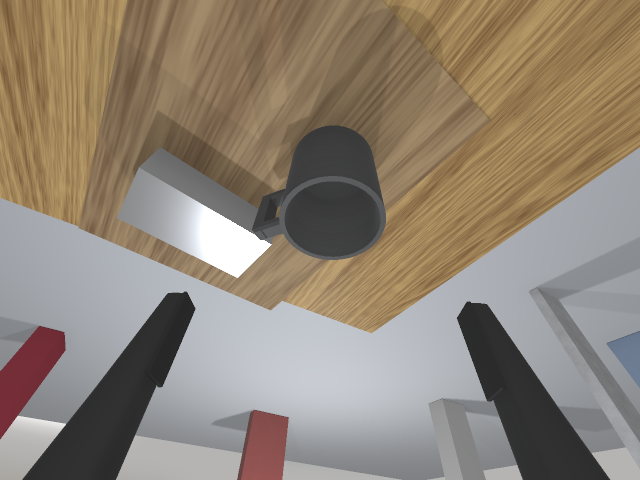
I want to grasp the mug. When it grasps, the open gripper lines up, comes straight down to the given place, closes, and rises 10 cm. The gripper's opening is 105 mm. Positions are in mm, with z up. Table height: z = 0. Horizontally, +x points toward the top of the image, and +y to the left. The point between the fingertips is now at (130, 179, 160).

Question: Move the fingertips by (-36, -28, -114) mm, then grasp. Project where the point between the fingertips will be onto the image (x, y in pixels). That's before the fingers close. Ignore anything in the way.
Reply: (364, 208)

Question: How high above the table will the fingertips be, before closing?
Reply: 46 mm

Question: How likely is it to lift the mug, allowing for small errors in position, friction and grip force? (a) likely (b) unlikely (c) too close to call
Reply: b
